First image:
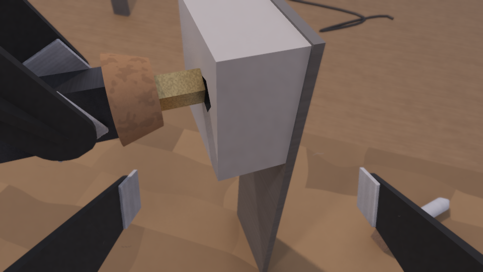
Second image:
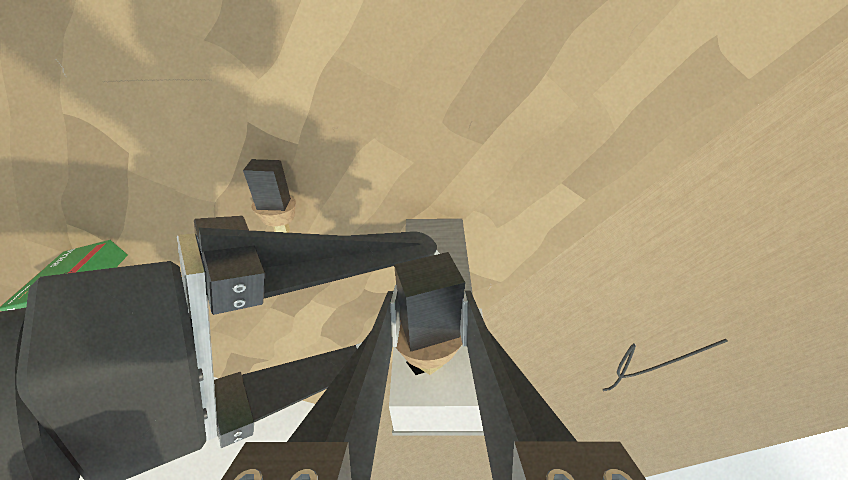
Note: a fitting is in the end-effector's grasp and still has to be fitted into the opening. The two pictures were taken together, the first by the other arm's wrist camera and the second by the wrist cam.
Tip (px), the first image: (201, 83)
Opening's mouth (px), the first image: (205, 93)
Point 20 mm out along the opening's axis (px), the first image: (148, 104)
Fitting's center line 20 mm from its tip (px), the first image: (145, 94)
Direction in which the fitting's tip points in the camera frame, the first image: [0.94, -0.22, 0.26]
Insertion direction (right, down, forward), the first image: [0.94, -0.22, 0.26]
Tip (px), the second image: (429, 363)
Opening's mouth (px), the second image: (420, 362)
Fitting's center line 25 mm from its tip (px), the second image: (429, 335)
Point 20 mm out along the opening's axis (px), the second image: (419, 340)
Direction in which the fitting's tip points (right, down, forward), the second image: [0.02, 0.74, 0.68]
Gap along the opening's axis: 0.1 mm
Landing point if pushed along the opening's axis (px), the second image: (429, 363)
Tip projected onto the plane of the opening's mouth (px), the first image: (201, 83)
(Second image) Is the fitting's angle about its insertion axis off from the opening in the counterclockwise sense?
Yes.
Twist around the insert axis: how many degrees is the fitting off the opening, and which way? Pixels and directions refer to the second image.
18°, counterclockwise
